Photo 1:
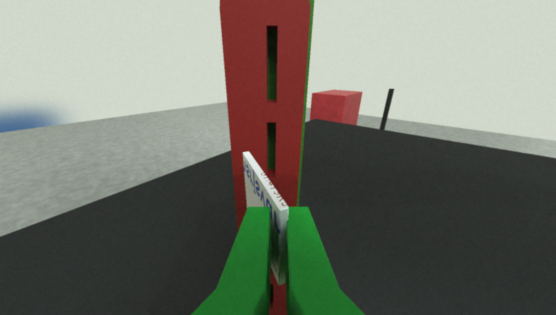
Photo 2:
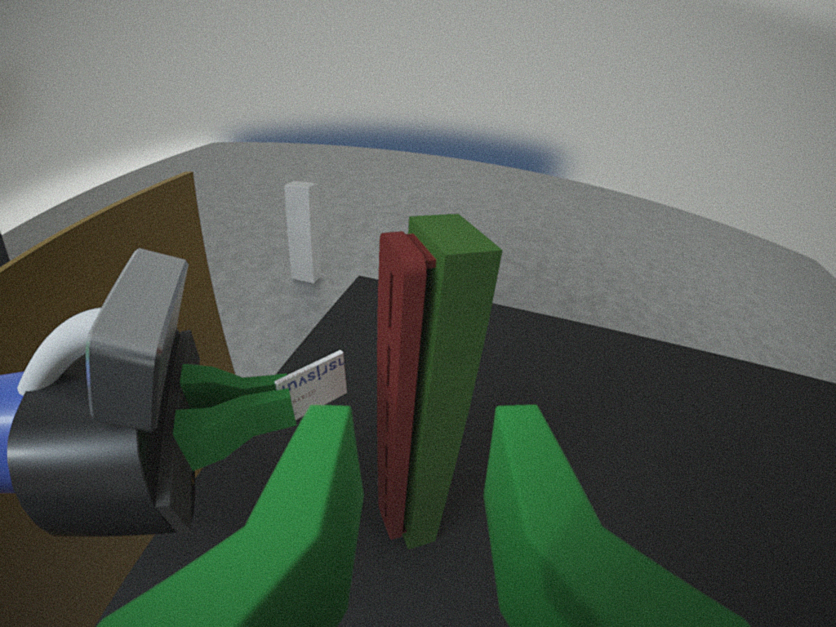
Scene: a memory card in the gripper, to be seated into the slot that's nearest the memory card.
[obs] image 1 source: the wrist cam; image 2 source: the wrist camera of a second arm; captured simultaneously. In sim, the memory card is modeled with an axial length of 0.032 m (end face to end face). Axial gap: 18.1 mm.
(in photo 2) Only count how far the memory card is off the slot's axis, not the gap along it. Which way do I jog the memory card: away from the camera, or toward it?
toward

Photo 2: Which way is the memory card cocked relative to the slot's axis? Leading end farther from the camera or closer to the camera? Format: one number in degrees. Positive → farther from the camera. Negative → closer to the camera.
16.4

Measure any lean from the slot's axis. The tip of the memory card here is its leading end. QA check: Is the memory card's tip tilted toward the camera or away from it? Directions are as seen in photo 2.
The tip is tilted 16.4° away from the camera.

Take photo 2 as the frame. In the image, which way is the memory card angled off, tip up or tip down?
Tip up

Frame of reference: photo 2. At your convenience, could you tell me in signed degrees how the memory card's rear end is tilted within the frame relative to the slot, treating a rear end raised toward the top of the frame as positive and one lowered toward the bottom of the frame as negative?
-15.7°

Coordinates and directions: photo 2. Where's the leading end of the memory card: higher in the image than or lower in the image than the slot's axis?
higher

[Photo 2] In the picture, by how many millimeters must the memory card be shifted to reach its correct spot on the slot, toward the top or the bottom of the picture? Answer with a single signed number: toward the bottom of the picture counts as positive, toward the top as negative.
+2.0 mm
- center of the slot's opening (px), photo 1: [271, 151]
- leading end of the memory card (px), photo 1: [247, 182]
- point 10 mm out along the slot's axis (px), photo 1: [270, 160]
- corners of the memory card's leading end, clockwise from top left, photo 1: [242, 152], [248, 151], [252, 207], [247, 209]
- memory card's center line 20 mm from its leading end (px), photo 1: [266, 217]
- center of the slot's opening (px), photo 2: [388, 368]
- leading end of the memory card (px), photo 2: [343, 372]
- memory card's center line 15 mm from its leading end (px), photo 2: [315, 386]
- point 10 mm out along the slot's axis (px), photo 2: [365, 372]
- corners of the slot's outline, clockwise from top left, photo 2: [387, 342], [390, 348], [389, 392], [386, 386]
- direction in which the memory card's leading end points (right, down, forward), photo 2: [0.72, -0.34, 0.60]
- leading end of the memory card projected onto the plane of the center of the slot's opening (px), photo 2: [383, 365]
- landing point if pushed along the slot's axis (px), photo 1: [253, 161]
